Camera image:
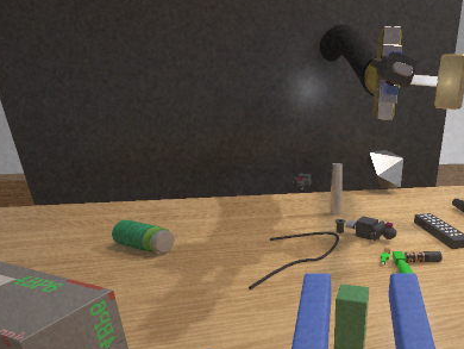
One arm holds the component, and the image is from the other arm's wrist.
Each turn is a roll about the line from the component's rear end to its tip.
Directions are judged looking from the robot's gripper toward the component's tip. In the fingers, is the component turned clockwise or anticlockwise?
Anticlockwise
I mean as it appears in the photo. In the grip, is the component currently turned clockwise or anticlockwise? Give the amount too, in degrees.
16.1° clockwise
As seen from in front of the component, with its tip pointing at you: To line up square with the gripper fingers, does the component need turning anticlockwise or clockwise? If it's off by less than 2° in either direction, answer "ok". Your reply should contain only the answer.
Anticlockwise
